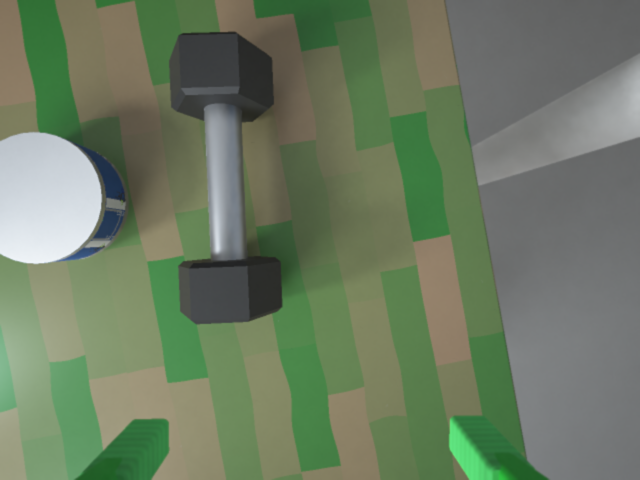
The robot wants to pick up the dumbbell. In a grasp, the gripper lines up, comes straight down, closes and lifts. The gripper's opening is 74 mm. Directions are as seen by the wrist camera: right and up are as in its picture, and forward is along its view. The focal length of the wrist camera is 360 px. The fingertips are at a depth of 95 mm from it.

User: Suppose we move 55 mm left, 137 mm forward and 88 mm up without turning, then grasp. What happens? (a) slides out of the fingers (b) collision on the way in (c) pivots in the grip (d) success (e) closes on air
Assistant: a

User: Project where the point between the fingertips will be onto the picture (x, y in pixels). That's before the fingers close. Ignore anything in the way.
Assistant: (230, 183)

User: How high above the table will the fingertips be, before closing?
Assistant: 39 mm

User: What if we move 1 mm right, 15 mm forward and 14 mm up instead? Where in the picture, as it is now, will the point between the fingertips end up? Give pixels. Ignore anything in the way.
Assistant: (315, 363)
